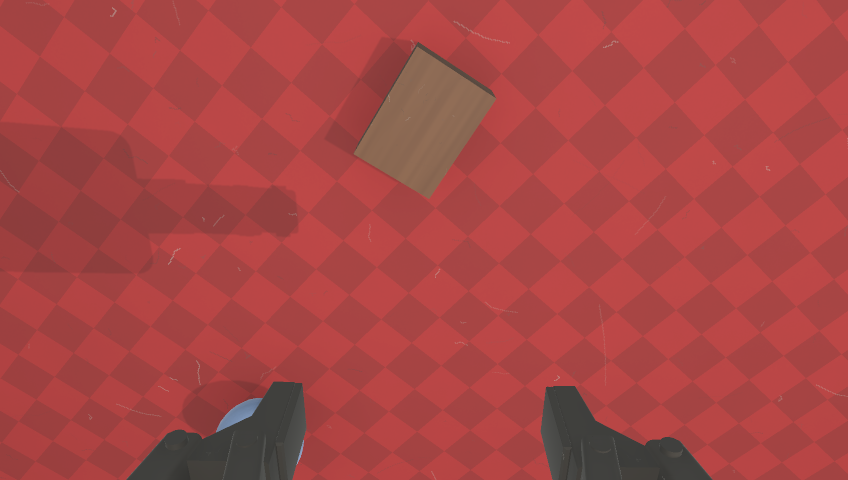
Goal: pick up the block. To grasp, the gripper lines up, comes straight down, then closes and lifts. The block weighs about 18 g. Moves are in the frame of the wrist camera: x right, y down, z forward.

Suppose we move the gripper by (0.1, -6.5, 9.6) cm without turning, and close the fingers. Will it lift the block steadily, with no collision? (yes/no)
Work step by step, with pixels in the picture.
Open fingertips: (354, 186) and (497, 188)
Their height above the table: 0.6 cm
Way in: clear.
The fingers overlap it by 1.2 cm from their tips.
They meet a corner or a slope.
That's too steep for friction to hold.
Answer: no

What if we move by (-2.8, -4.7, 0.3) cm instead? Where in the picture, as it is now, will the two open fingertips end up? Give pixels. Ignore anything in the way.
(200, 222) and (432, 225)

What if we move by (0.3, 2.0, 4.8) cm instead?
(343, 423) and (523, 426)

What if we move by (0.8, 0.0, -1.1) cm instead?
(330, 418) and (587, 422)

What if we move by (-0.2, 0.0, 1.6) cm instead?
(308, 388) and (523, 392)
